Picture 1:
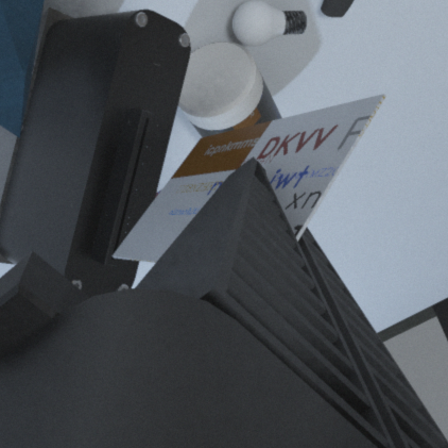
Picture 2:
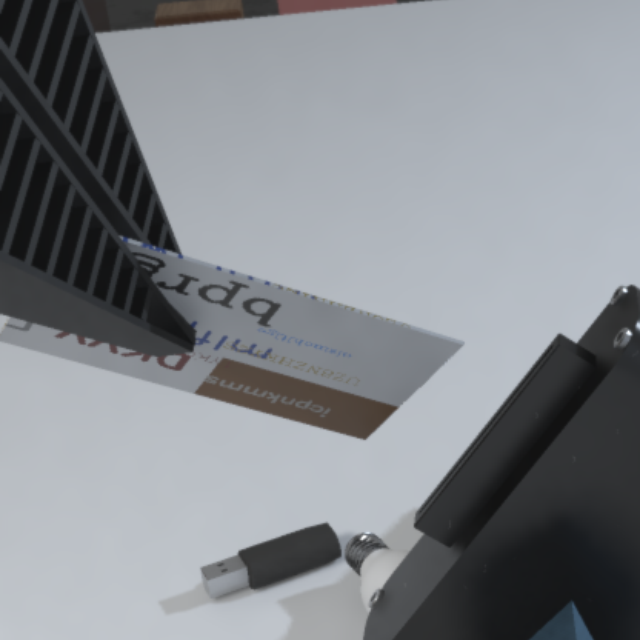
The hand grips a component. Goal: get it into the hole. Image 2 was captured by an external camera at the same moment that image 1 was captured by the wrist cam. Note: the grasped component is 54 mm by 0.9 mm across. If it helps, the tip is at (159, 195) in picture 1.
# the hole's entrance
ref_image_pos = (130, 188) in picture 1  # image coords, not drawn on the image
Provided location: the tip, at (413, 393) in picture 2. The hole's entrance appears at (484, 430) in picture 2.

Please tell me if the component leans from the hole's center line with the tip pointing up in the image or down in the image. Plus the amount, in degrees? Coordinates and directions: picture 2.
up, 14°
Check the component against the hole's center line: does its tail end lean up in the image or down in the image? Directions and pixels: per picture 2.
down
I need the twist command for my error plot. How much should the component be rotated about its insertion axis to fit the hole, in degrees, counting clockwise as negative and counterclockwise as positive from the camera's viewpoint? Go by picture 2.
30°
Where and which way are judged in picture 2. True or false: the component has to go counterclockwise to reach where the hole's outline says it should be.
True.
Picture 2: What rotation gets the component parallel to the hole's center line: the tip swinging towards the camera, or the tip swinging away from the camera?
towards
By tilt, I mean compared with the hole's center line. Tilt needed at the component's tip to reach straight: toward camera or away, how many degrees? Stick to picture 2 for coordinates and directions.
Toward, 7°
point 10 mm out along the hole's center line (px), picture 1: (146, 192)
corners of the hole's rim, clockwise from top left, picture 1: (145, 119), (148, 120), (114, 257), (111, 257)
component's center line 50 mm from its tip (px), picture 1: (242, 187)
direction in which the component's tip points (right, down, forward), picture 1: [-0.51, 0.05, 0.86]
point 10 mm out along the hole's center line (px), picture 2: (448, 409)
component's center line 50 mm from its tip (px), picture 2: (199, 331)
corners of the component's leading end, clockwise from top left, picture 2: (368, 434), (462, 344), (461, 347), (368, 438)
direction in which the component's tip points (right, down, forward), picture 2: [0.84, 0.31, 0.45]
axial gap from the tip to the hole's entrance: 19.4 mm
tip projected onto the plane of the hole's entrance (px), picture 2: (483, 435)
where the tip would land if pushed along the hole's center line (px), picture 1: (128, 186)
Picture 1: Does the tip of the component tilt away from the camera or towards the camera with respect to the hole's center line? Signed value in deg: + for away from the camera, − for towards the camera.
12
